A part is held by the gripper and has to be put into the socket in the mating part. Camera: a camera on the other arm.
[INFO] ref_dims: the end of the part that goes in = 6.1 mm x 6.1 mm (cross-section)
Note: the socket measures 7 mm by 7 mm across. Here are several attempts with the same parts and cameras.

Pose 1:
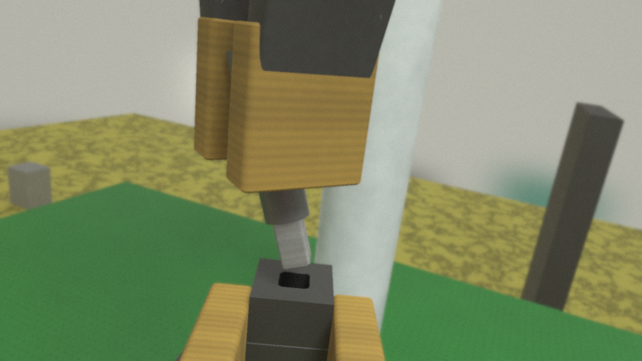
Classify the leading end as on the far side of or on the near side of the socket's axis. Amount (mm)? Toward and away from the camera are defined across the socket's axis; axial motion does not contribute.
4 mm to the near side

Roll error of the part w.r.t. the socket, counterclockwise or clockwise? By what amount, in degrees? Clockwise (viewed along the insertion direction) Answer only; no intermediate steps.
1 deg clockwise

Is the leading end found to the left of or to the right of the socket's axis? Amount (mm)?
0 mm

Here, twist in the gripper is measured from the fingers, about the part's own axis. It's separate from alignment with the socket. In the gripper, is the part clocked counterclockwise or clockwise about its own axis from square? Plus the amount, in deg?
30 deg clockwise
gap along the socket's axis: 7 mm

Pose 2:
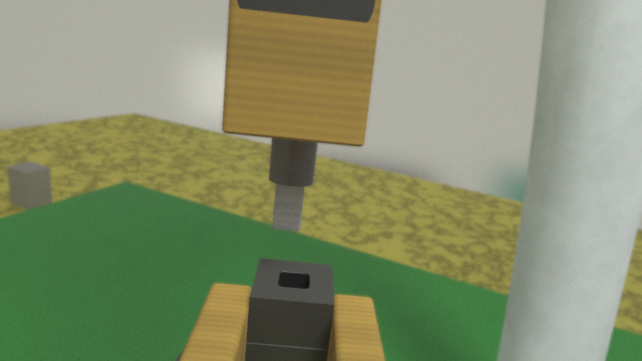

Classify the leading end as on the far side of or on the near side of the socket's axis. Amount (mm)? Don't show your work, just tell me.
0 mm

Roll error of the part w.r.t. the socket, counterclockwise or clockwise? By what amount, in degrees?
0 deg

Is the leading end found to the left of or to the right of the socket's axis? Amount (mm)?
3 mm left

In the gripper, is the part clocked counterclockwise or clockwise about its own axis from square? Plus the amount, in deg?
0 deg
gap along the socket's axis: 14 mm

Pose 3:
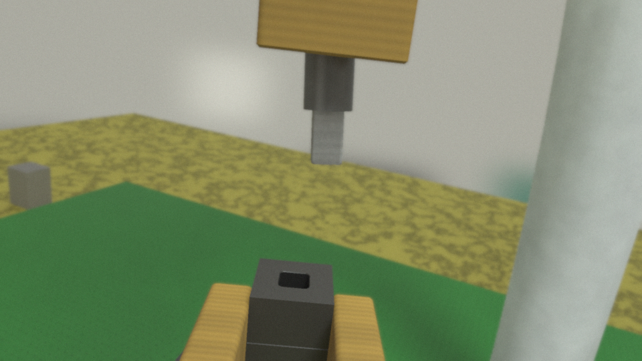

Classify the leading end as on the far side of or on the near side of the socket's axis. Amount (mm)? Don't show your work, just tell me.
6 mm to the near side

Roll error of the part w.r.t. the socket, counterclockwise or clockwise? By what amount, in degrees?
2 deg counterclockwise

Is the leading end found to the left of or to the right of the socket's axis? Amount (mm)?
4 mm right

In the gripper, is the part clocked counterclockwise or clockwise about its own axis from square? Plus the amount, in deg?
2 deg counterclockwise
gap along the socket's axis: 30 mm

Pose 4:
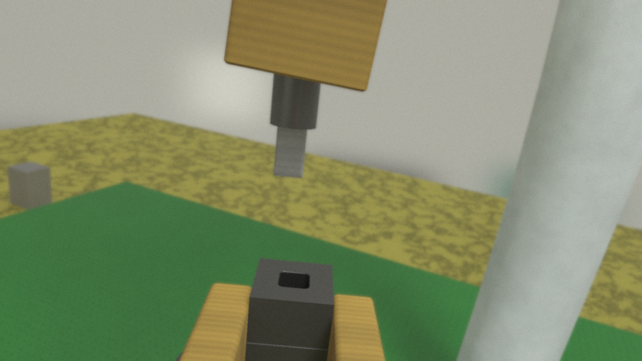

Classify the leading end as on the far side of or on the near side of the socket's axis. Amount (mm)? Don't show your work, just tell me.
0 mm

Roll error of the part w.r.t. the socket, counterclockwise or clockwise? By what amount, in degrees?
0 deg

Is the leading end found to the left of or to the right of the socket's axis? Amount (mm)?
4 mm left

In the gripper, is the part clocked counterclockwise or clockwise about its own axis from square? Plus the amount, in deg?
0 deg
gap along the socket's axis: 26 mm
